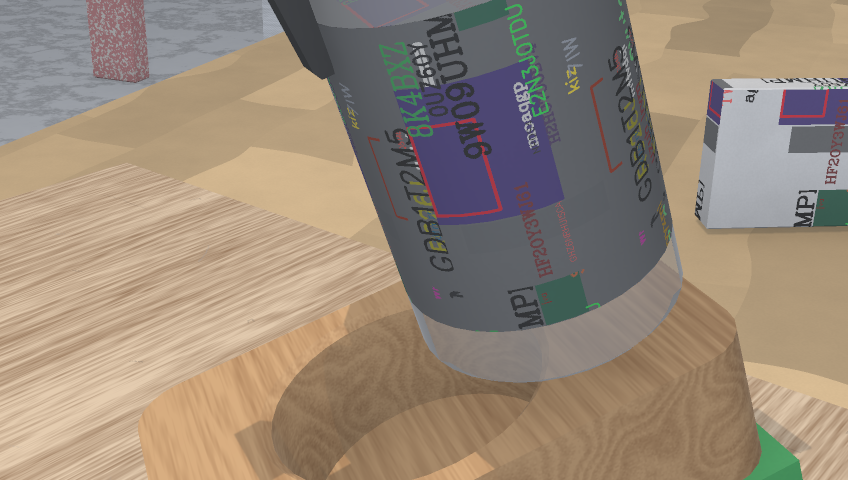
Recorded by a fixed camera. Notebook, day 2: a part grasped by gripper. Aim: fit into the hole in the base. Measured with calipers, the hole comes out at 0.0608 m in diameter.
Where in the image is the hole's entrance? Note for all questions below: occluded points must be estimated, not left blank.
(401, 380)
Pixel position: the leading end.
(550, 300)
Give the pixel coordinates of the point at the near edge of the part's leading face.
(584, 371)
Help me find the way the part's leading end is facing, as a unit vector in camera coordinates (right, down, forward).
[0.29, 0.81, 0.51]
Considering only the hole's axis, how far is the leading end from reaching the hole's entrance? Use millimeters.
13 mm
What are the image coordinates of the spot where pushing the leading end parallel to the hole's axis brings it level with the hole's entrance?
(565, 349)
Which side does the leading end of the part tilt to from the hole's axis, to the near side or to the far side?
far side
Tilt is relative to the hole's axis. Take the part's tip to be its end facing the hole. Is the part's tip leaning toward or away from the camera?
It's leaning away from the camera.
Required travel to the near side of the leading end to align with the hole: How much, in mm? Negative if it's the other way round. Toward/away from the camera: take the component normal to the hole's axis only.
-9
